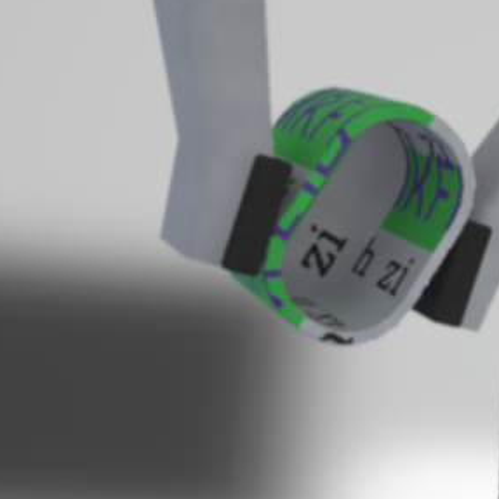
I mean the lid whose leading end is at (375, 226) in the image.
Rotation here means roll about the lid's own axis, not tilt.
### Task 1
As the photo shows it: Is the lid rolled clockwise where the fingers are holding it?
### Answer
yes

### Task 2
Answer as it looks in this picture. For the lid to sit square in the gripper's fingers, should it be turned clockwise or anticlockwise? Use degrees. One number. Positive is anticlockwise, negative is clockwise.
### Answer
16

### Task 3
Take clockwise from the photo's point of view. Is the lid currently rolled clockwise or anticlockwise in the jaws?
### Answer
clockwise

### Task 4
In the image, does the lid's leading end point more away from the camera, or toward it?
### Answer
toward

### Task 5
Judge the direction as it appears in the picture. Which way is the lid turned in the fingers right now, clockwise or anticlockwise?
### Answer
clockwise
